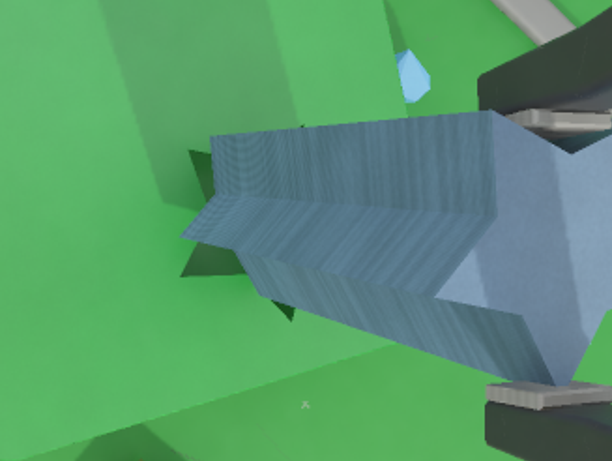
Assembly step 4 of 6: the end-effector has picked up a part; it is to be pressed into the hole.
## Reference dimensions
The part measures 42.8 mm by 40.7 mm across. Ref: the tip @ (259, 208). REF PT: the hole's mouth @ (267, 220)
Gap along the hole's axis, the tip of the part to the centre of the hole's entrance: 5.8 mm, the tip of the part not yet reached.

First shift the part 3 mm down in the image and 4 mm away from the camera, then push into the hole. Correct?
Not yet. Swing the part's tail end 5° up in the image, pivoting on its tip. Twist it 13° counterclockwise, as seen from its tail end. Then make that move, and guide it straight in.
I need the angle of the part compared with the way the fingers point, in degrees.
6°
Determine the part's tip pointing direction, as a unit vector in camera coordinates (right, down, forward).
[-0.39, -0.13, 0.91]
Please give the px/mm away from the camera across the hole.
3.6
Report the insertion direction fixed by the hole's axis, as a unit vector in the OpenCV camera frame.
[-0.37, -0.04, 0.93]
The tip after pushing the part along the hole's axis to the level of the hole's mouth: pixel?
(252, 209)
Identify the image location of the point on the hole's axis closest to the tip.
(274, 219)
